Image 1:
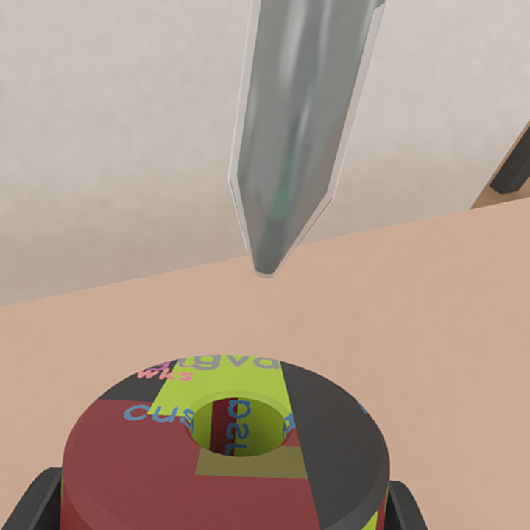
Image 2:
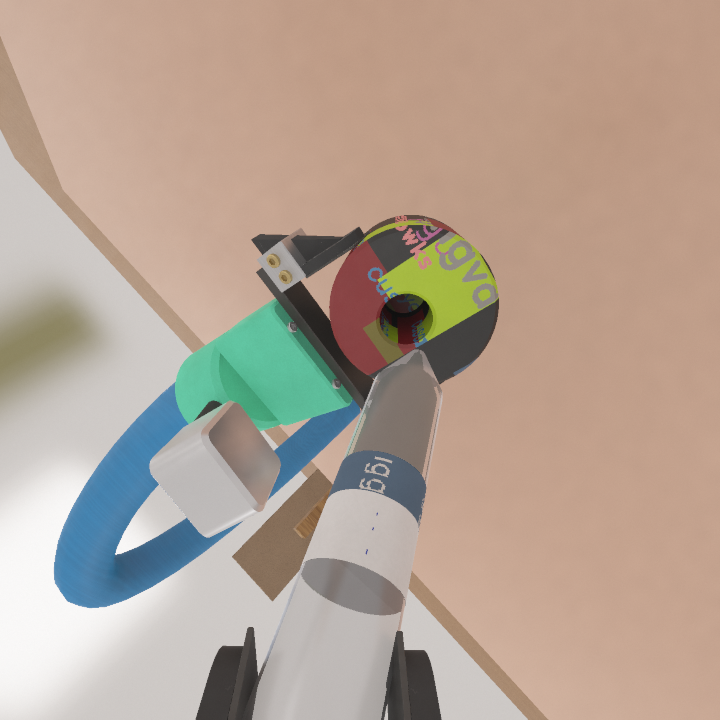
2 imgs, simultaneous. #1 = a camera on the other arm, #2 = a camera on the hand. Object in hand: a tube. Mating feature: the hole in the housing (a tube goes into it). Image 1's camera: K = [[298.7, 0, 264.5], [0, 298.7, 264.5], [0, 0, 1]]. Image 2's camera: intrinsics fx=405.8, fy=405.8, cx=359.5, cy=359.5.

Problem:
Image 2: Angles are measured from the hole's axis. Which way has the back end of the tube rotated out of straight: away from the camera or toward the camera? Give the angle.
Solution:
Away from the camera, 12°
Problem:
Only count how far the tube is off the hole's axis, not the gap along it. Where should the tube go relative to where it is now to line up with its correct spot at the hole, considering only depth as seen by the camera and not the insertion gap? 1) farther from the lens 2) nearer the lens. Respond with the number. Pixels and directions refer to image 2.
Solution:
2
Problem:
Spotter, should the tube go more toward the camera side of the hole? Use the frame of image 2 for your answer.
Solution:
Yes
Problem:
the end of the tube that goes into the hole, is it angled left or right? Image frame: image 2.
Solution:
right
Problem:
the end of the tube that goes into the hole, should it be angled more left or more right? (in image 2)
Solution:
left
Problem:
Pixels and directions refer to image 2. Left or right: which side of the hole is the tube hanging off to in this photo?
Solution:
right
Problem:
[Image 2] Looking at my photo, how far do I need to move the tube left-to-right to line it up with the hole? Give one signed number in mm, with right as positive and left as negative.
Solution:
-2.5 mm
